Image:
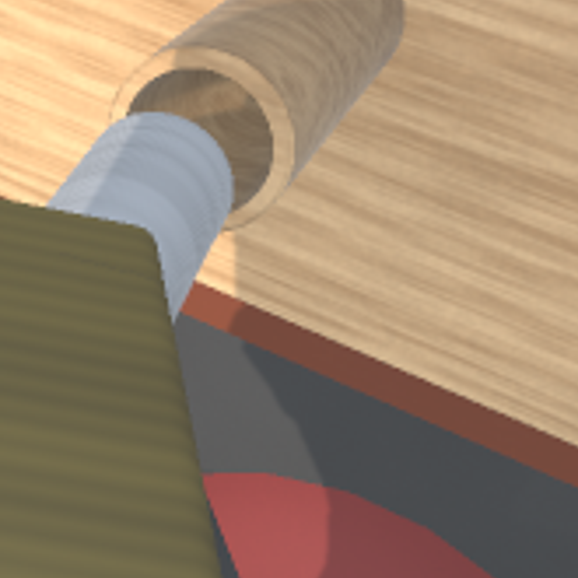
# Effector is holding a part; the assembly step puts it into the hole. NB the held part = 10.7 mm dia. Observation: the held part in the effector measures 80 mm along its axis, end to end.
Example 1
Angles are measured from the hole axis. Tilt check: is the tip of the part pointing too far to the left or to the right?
left
